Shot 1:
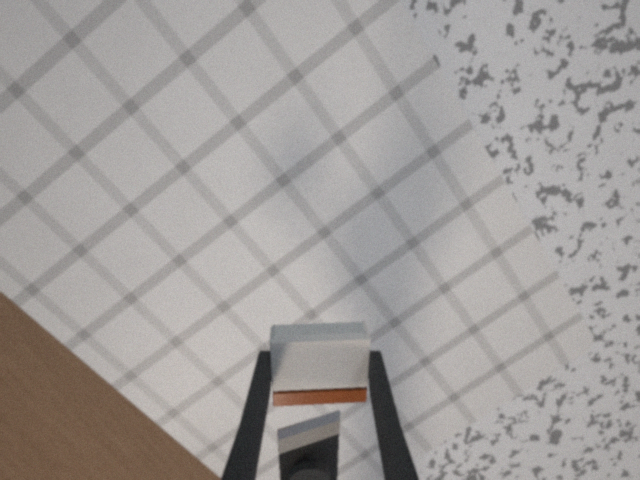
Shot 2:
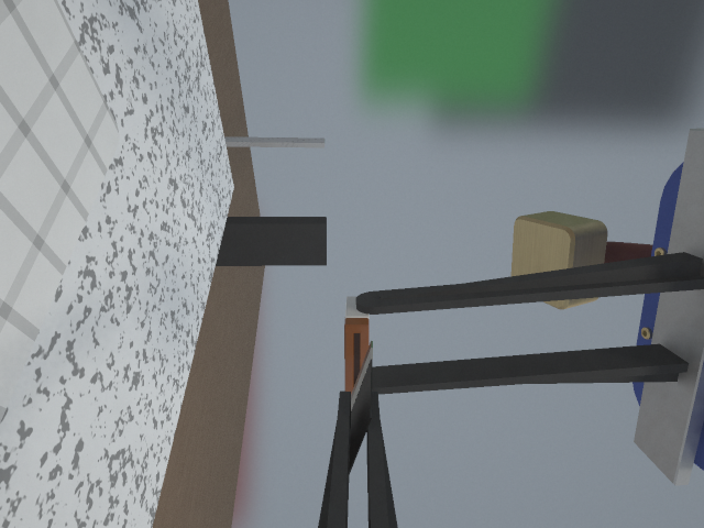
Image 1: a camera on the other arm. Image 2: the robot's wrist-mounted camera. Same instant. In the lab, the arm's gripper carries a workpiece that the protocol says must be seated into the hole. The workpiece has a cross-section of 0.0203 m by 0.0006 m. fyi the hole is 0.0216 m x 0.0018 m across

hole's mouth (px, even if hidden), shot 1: (319,395)
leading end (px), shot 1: (309,419)
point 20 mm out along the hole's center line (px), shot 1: (319,443)
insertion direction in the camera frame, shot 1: [0.00, -0.93, -0.38]
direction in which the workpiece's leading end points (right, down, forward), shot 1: [0.01, -0.91, -0.41]
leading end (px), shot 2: (361,369)
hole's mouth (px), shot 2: (356,364)
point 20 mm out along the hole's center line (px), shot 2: (355,404)
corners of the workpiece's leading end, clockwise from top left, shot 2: (370,341), (372,341), (352,396), (350,396)
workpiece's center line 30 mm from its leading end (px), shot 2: (357,442)
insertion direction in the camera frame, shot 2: [0.02, -0.31, 0.95]
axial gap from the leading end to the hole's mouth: 8.0 mm
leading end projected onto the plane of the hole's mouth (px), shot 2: (361,355)
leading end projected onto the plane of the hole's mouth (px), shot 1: (309,399)

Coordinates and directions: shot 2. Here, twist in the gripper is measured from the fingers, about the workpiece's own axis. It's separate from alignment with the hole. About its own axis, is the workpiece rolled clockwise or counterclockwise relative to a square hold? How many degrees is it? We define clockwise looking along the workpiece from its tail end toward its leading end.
clockwise, 17°

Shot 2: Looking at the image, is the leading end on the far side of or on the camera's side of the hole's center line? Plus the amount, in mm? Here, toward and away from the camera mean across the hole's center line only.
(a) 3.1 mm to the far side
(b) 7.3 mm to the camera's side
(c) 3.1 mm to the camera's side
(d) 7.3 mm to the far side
c

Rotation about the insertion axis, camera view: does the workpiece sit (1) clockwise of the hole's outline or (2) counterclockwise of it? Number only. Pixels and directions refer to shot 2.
1

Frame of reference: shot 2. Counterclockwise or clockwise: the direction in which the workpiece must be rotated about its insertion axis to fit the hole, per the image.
counterclockwise
